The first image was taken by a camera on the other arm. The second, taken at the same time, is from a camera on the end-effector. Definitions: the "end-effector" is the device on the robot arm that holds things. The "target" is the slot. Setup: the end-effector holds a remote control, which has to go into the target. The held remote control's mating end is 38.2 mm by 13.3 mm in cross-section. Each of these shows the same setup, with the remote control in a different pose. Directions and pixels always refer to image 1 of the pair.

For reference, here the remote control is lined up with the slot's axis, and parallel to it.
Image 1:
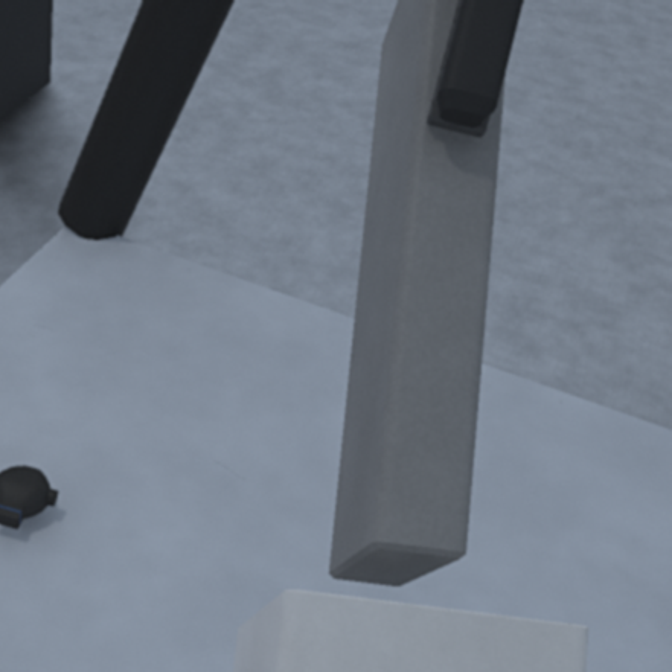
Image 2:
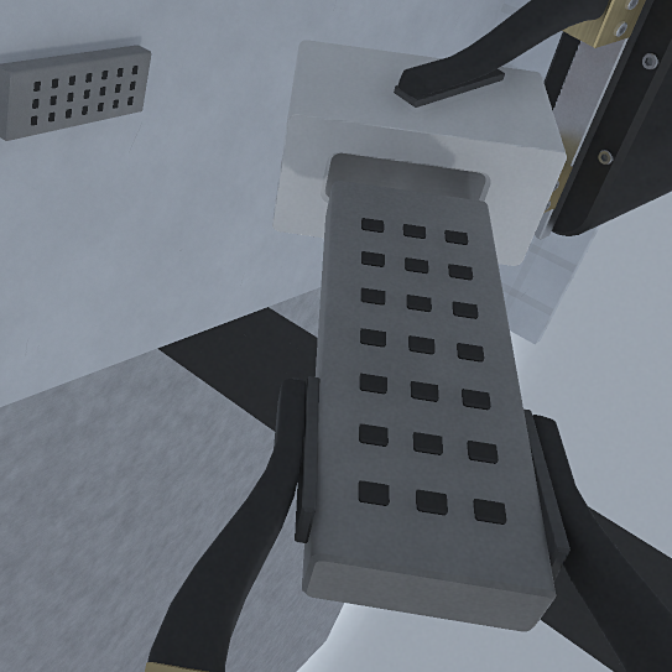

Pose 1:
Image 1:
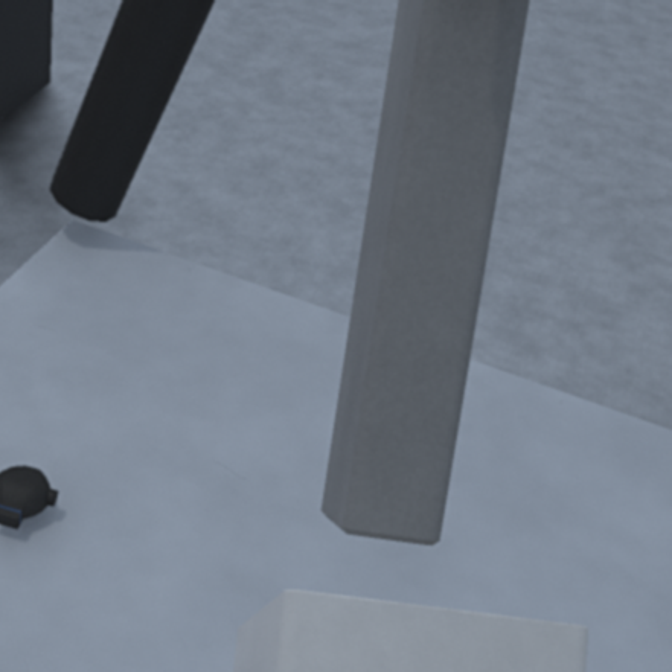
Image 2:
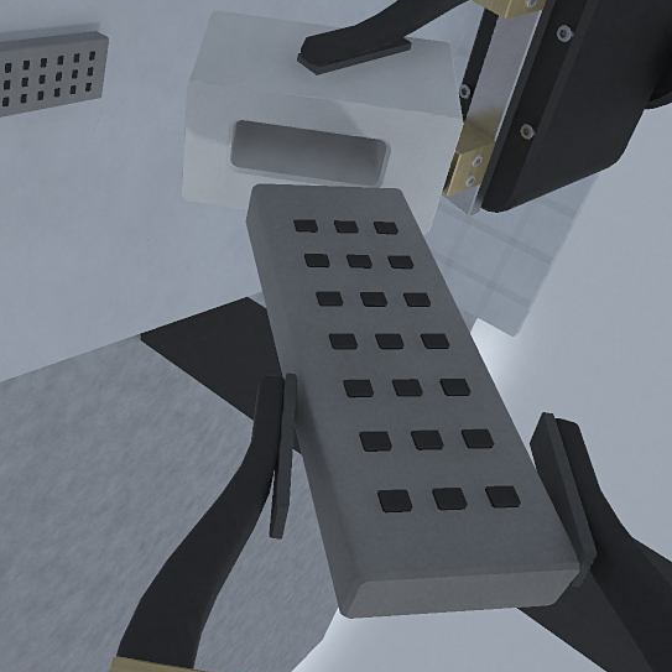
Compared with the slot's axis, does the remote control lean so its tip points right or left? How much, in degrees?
4 degrees left
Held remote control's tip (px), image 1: x=372, y=528
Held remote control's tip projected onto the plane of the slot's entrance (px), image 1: x=363, y=623

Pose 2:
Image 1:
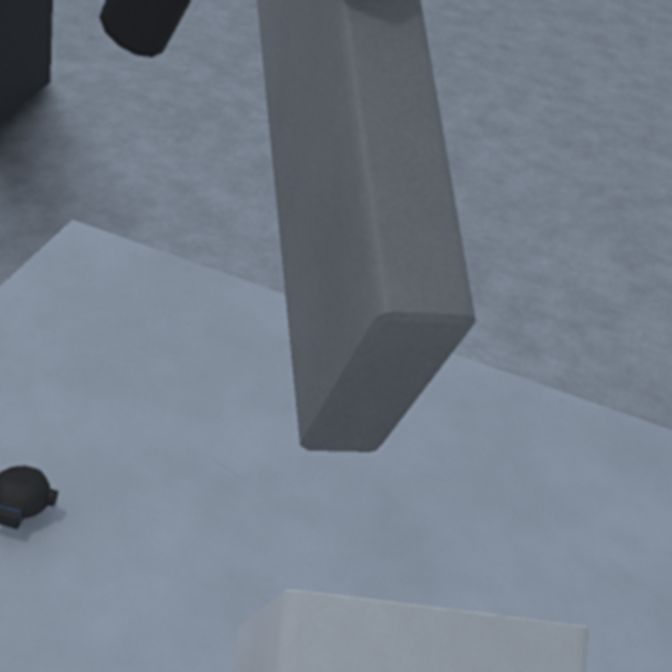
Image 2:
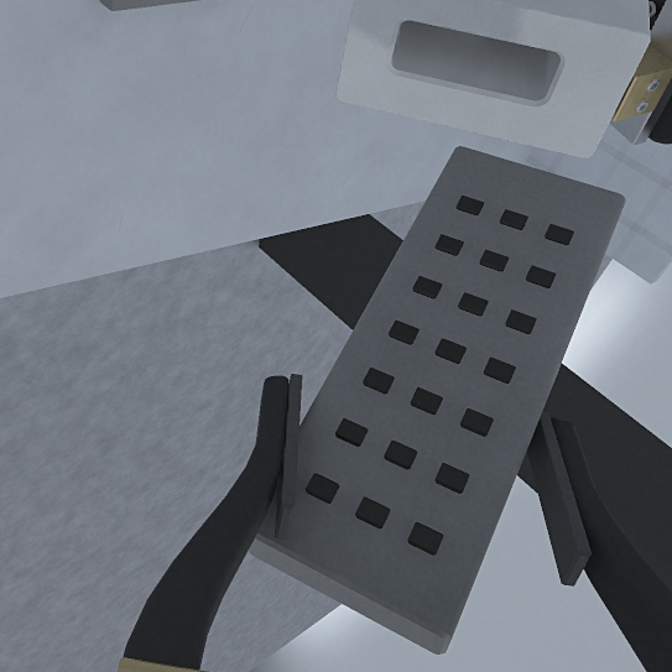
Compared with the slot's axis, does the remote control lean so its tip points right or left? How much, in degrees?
11 degrees right
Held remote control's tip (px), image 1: x=379, y=394
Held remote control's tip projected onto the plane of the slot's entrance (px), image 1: x=358, y=612

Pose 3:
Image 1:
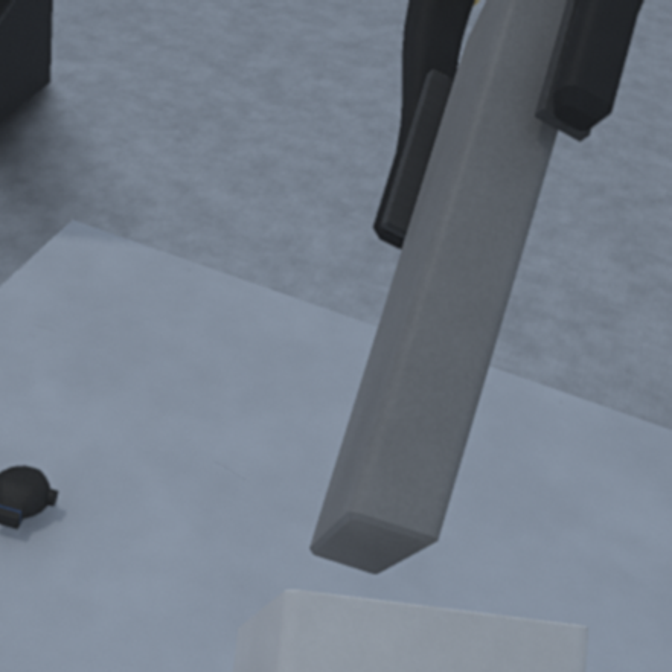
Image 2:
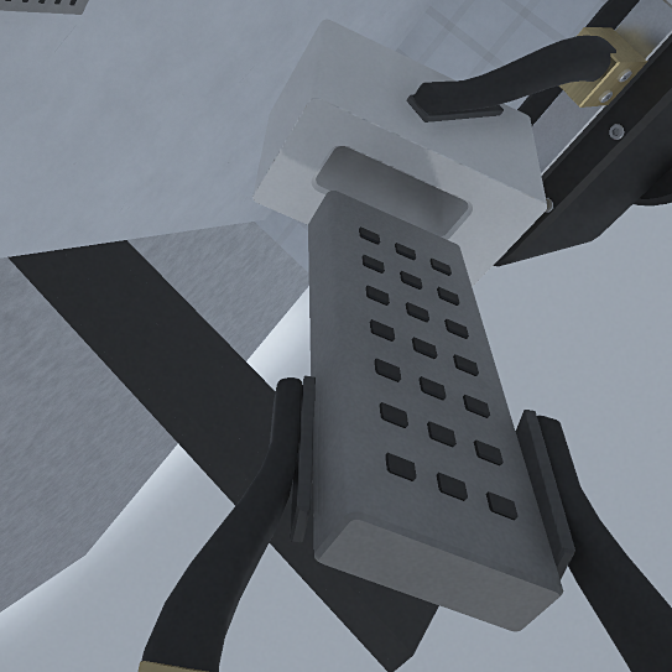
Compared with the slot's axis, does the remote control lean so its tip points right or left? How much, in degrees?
11 degrees left
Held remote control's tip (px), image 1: x=365, y=549
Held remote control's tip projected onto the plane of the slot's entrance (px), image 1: x=357, y=625

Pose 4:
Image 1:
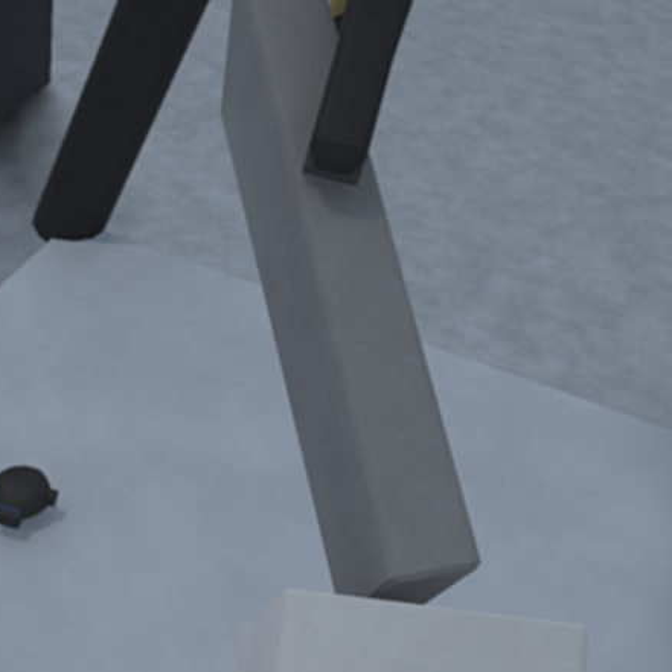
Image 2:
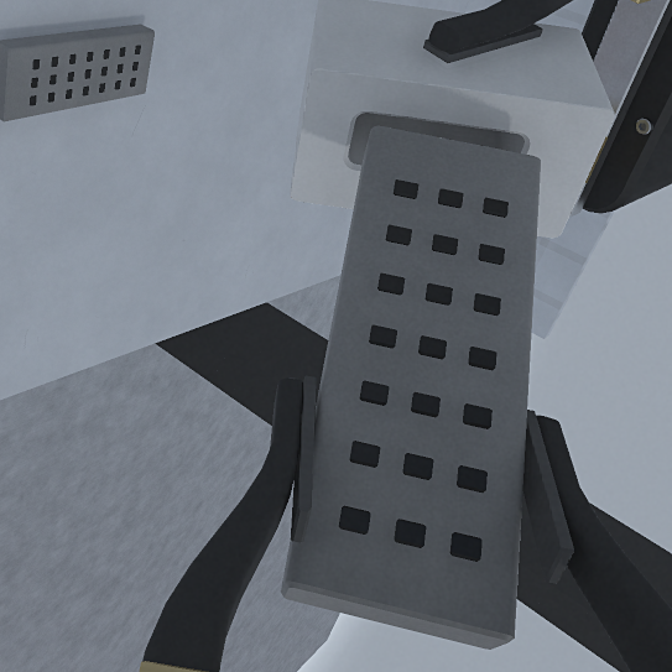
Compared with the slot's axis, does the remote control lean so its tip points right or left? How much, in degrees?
19 degrees right
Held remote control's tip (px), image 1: x=405, y=599
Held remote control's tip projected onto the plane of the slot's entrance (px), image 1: x=402, y=630
